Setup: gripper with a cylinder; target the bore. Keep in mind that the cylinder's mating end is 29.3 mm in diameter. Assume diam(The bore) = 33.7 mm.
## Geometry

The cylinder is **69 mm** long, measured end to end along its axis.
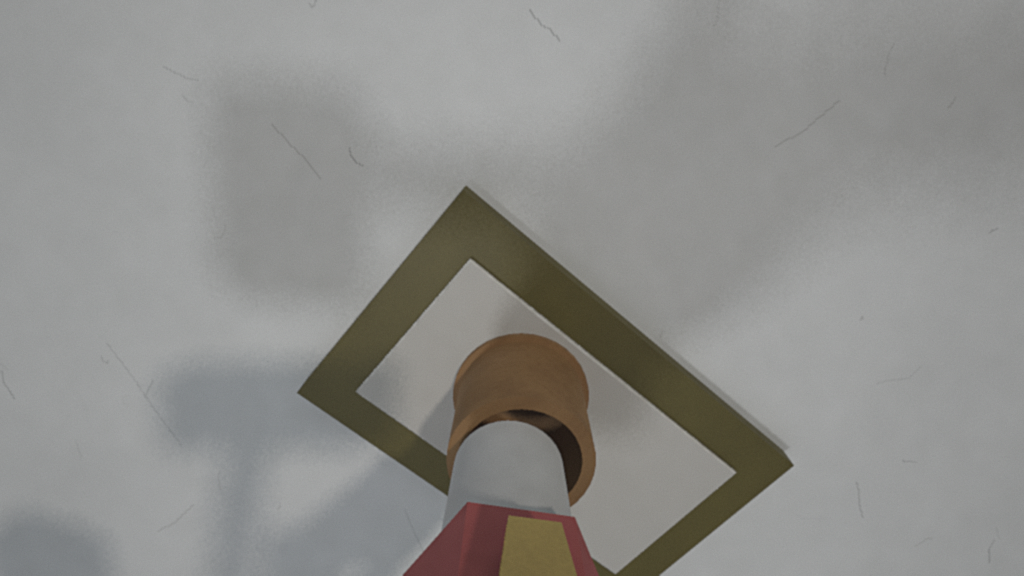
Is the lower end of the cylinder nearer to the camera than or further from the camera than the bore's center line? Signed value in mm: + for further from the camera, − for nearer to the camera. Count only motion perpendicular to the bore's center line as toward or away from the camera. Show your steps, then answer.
Leading end at (508, 471), bore at (521, 462)
Gap along the axis ≈ 4.8 mm
Pushed straight in, it lands at (508, 460)
Its miss has a component of 2.3 px nearer to the camera
Scale that way ≈ 3.06 px/mm
Offset = 2.3 / 3.06 = 0.8 mm
Final answer: -0.8

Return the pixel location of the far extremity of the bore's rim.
(520, 512)

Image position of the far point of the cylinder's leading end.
(508, 519)

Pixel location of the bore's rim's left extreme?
(460, 461)

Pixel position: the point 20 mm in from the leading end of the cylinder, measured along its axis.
(507, 517)

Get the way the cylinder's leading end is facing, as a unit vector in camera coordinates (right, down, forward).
[0.00, -0.22, 0.97]

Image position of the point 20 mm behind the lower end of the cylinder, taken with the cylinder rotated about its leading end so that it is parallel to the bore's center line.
(506, 525)
